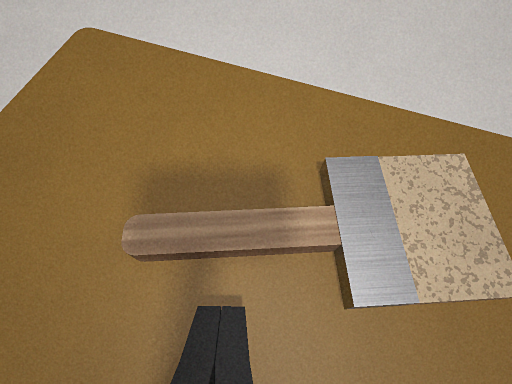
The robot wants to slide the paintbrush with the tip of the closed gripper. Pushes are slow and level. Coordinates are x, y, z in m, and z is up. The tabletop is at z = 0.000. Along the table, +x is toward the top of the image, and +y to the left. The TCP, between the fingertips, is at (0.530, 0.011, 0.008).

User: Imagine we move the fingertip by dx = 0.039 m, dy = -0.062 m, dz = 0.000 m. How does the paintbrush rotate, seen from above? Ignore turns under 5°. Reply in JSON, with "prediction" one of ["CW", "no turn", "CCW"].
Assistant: {"prediction": "no turn"}
